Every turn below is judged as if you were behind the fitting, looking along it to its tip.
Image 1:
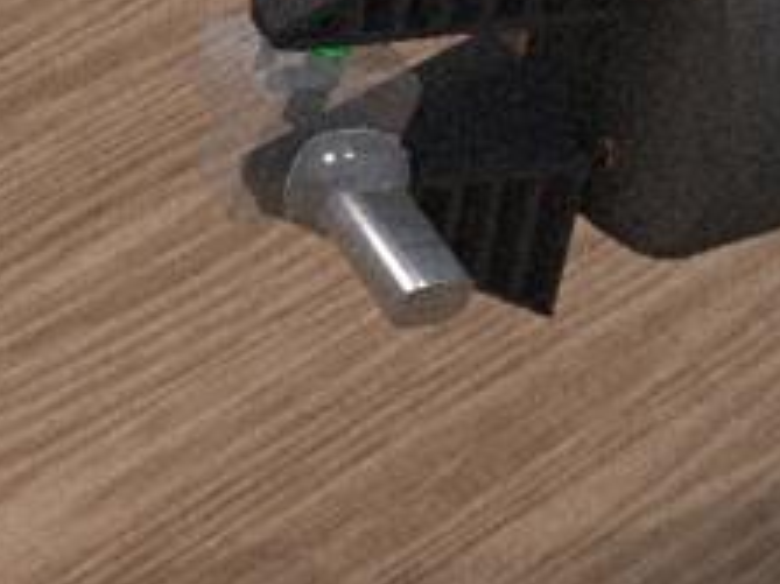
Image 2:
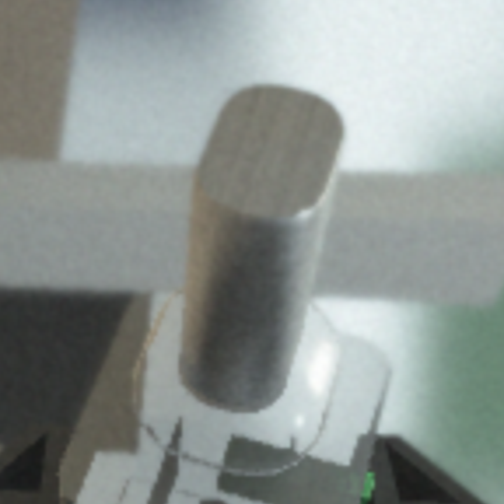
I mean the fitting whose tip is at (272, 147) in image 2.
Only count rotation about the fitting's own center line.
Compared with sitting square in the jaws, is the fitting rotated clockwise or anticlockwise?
Anticlockwise
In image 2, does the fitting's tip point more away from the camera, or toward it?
Toward
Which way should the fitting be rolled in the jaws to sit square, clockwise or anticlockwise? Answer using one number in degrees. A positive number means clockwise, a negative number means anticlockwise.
17
